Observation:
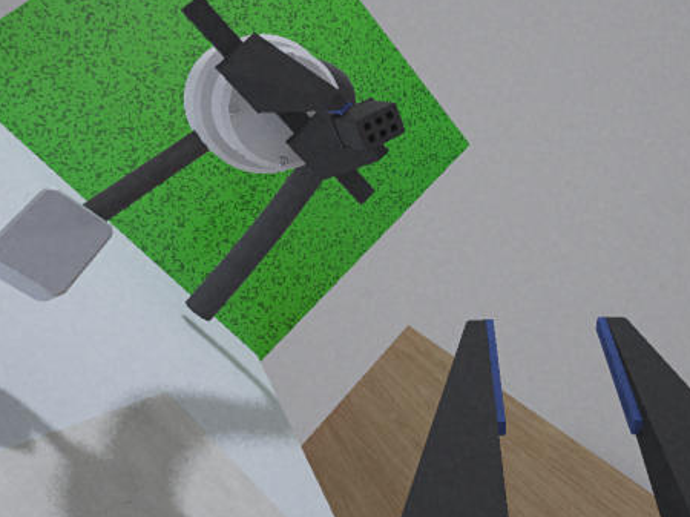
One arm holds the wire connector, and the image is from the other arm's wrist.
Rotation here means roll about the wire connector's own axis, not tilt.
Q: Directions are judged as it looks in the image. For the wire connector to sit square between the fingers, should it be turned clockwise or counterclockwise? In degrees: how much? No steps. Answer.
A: 19° counterclockwise
